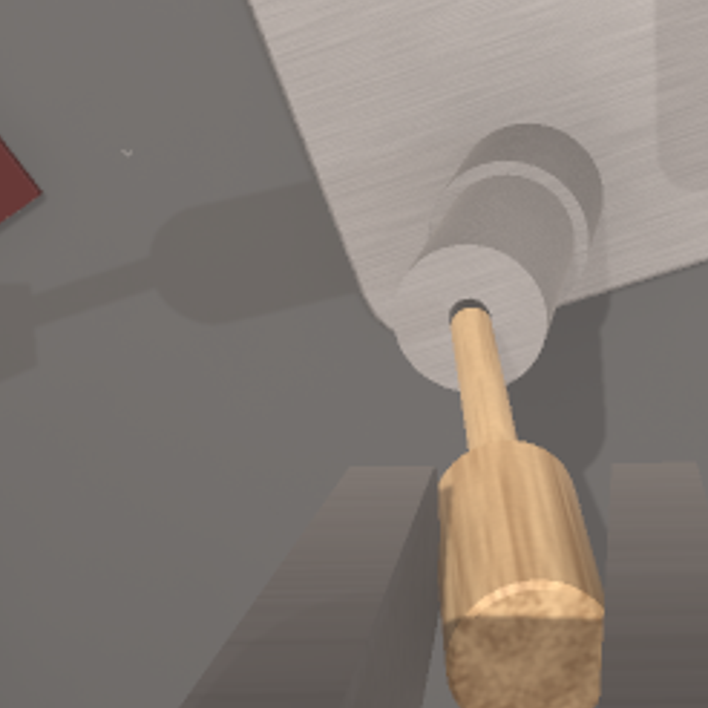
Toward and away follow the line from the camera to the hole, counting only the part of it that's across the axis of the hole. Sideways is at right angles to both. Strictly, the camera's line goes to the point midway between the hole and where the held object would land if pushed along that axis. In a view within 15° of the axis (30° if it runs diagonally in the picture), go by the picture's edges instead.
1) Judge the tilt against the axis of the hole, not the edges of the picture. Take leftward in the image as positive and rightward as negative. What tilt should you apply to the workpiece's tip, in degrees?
-12°
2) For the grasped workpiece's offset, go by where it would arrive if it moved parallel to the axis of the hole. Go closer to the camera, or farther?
Farther.
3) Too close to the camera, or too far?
Too close.
